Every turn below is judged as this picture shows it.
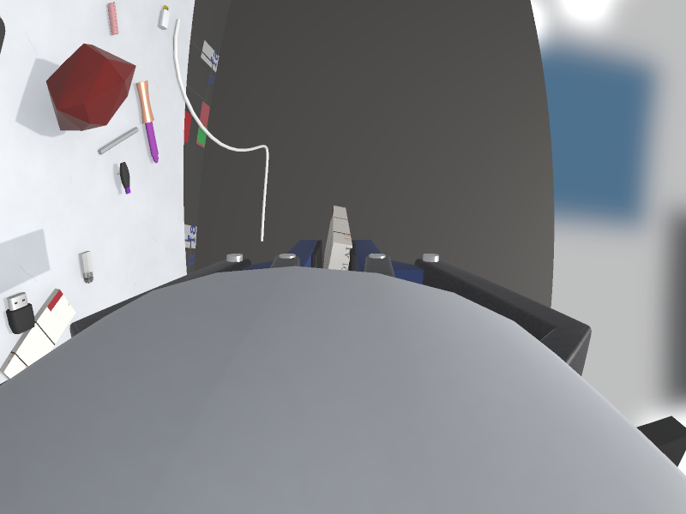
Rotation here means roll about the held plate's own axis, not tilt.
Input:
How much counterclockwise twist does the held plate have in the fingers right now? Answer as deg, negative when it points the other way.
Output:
-10.8
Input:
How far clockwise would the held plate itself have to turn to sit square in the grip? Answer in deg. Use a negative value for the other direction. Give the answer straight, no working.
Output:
-10.8
